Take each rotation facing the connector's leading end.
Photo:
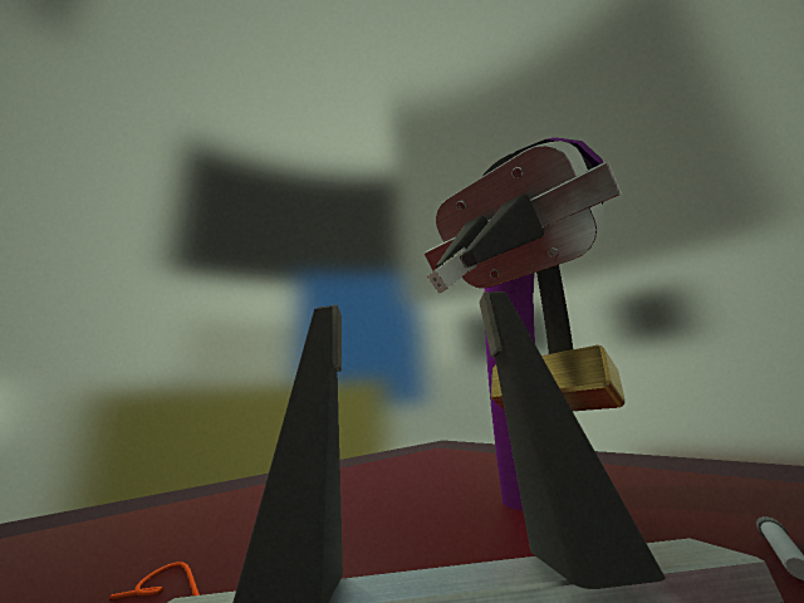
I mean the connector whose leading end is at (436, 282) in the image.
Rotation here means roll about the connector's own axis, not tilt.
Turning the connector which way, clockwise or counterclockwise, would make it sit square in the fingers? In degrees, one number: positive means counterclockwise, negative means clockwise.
-10
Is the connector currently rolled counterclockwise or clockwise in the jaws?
Counterclockwise
